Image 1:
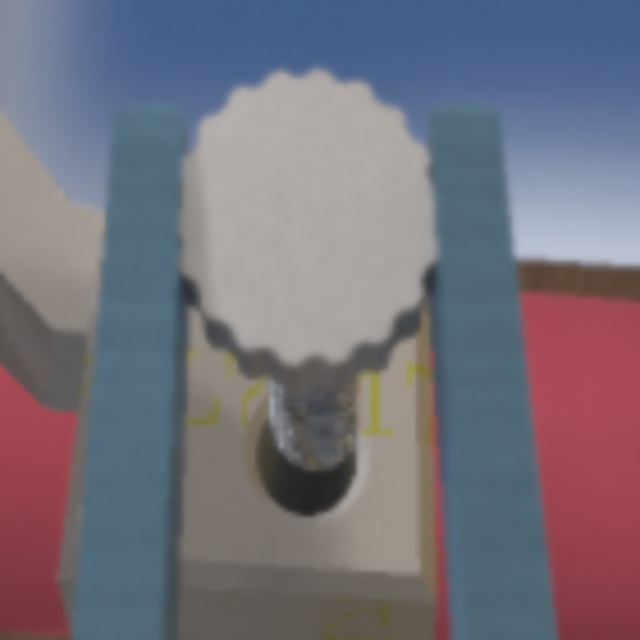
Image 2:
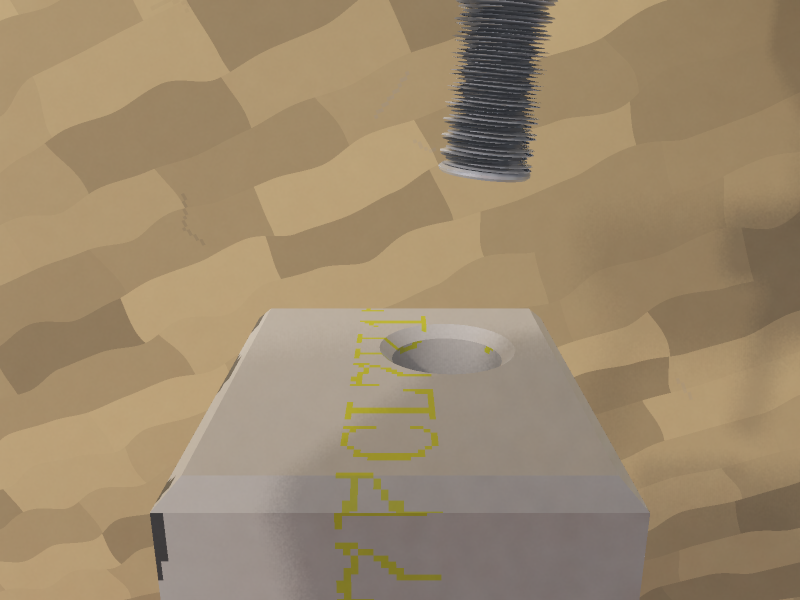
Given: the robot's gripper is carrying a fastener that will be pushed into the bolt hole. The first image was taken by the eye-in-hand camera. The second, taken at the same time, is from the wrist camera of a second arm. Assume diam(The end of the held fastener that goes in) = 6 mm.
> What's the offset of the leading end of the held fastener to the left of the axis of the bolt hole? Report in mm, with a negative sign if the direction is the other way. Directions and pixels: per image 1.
-0.6
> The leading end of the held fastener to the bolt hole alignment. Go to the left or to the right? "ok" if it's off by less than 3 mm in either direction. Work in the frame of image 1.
ok
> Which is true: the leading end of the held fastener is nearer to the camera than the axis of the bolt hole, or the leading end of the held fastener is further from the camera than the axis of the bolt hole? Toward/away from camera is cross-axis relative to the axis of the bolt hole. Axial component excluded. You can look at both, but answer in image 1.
nearer
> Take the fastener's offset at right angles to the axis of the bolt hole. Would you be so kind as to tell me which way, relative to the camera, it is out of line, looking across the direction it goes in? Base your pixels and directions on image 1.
Toward the camera
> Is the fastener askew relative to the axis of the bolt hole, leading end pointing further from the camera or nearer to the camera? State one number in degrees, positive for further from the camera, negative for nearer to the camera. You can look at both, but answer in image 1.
+5
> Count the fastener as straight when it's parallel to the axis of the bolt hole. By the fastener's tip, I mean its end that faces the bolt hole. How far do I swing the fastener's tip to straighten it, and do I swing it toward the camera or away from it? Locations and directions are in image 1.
5°, toward the camera
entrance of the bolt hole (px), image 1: (306, 450)
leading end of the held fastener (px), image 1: (315, 419)
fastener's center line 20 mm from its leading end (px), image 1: (311, 315)
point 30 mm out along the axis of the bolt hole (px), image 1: (302, 252)
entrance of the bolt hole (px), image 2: (446, 346)
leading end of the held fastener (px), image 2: (483, 174)
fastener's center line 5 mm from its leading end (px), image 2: (494, 91)
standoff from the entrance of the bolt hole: 11.3 mm
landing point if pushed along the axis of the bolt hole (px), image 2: (477, 342)
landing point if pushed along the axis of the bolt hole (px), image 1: (316, 486)
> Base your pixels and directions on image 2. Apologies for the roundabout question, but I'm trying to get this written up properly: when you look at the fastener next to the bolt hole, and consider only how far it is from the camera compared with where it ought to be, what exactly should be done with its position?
Move it closer to the camera
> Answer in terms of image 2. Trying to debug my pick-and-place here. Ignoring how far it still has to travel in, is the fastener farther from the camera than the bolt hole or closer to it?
Farther
